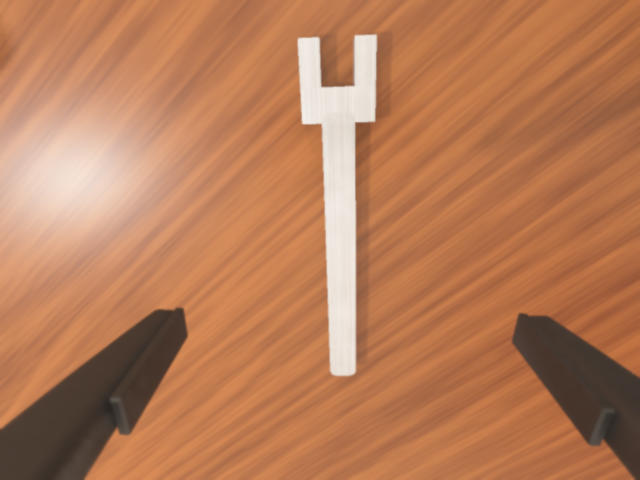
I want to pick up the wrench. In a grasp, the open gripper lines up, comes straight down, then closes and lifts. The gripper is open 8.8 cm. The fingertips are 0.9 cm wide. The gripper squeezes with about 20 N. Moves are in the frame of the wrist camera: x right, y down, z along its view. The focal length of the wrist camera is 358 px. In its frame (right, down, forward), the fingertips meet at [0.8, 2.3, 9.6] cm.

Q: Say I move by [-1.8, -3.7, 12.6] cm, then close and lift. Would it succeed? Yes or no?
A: Yes
